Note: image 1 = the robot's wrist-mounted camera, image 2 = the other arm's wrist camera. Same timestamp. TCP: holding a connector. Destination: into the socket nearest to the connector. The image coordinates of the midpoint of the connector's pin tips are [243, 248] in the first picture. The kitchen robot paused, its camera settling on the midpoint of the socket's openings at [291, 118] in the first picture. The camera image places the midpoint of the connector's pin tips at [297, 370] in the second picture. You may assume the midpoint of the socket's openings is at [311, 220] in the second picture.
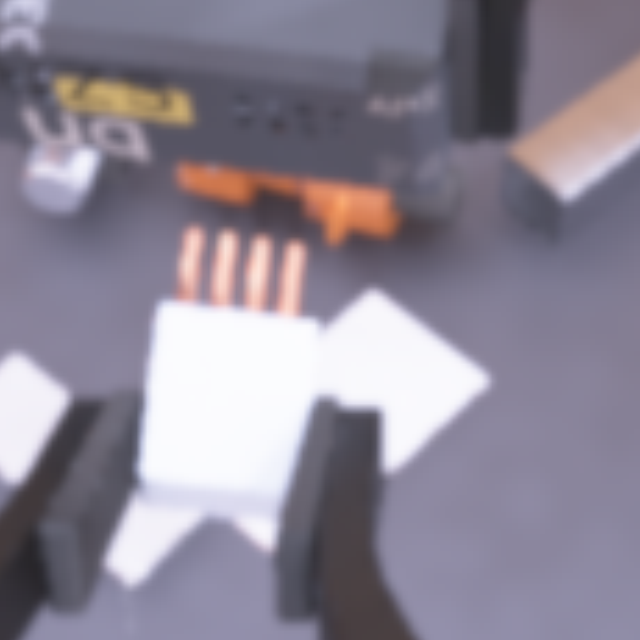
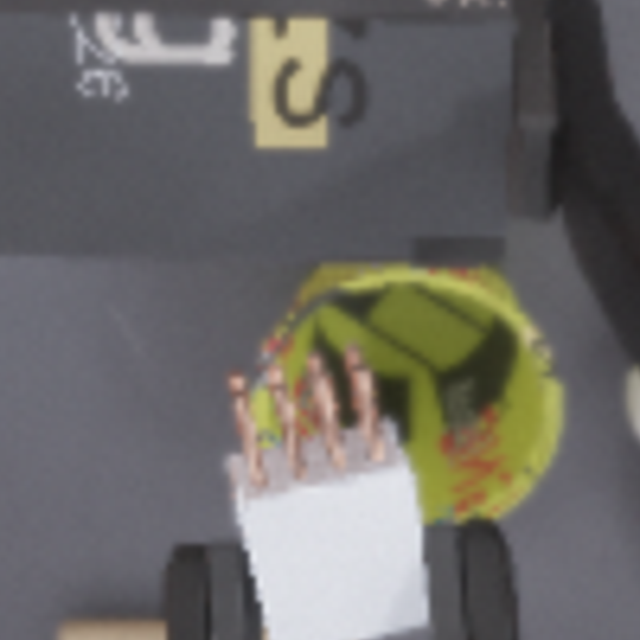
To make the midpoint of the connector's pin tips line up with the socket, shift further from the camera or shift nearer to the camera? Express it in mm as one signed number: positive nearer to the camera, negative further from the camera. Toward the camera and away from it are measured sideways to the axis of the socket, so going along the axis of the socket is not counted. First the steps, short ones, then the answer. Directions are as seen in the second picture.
The second picture: leading end at [297, 370], socket at [311, 220]
The first picture: leading end at [243, 248], socket at [291, 118]
Let g be the gap along the axis, d the offset away from the second picture's camera, and s the offset to the right in the second picture
s ≈ -1.1 mm
In the second picture it looks 9.4 mm out along the axis: 0.86 g - 0.5 d = 9.4
In the first picture it looks 10.3 mm out along the axis: 0.85 g + 0.52 d - 0.09 s = 10.3
Solving: g = 11.5 mm, d = 0.9 mm
Final answer: 0.9

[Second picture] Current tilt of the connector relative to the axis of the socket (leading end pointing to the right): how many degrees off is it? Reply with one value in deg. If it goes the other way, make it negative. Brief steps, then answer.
Leading end at [297, 370]
20 mm back along its center line: [347, 612]
If it were straight, that would be at [305, 607]
The difference has a component of 42.3 px to the right
At about 14.73 px/mm, that's 42.3 / 14.73 = 2.9 mm
Its tail end leans asin(2.9 / 20) = 8° that way, so its leading end points to the left
Final answer: -8

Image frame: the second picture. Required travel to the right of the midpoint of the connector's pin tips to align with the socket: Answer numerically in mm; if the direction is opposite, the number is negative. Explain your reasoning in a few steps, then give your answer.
Leading end at [297, 370], socket at [311, 220]
Gap along the axis ≈ 11.4 mm
Pushed straight in, it lands at [292, 212]
Its miss has a component of 18.2 px to the left
Scale that way ≈ 16.87 px/mm
Offset = 18.2 / 16.87 = 1.1 mm
Final answer: 1.1

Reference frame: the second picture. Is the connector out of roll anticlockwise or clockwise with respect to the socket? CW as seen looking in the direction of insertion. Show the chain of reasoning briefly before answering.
Across its leading end, its midline runs from [231, 384] to [362, 355]
Matched to the socket, that would run from [231, 376] to [363, 363]
So it's rolled about 14° clockwise
Final answer: Clockwise

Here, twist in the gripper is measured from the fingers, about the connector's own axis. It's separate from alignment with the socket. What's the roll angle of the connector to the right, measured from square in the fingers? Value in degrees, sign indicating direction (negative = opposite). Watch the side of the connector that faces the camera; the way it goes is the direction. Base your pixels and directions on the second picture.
14
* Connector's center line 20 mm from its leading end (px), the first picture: [219, 496]
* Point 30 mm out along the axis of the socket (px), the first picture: [198, 474]
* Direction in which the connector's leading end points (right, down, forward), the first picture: [0.00, -0.90, 0.44]
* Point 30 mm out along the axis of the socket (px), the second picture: [321, 601]
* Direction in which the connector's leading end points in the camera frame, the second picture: [-0.13, -0.93, -0.33]
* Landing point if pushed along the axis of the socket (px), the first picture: [278, 123]
